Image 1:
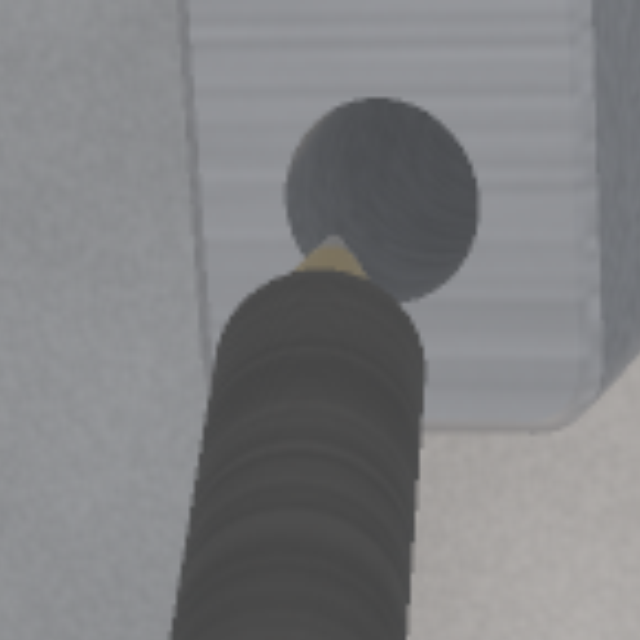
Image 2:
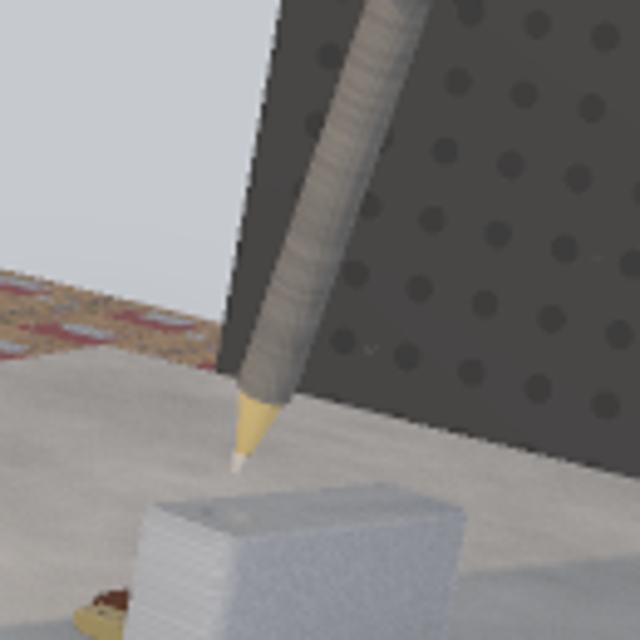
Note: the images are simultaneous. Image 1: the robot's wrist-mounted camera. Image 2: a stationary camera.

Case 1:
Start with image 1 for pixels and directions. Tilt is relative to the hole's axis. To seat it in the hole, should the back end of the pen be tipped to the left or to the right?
left
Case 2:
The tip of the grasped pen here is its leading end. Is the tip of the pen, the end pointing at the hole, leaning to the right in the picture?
No
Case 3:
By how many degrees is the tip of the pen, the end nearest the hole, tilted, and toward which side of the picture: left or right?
16.1° to the left
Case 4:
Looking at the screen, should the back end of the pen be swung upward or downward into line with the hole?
upward
